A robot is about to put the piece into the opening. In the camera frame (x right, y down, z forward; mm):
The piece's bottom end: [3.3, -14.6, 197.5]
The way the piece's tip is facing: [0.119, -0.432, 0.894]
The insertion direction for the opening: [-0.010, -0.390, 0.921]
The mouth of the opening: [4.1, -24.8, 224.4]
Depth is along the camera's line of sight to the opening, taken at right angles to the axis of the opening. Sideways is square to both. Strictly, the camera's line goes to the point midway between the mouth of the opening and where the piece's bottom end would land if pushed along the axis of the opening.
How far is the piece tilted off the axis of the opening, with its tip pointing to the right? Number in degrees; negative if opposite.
8
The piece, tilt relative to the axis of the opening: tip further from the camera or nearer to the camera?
nearer
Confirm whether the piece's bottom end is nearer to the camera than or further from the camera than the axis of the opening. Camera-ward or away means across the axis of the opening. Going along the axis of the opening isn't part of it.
nearer
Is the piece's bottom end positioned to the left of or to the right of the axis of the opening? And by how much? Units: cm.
0.10 cm left
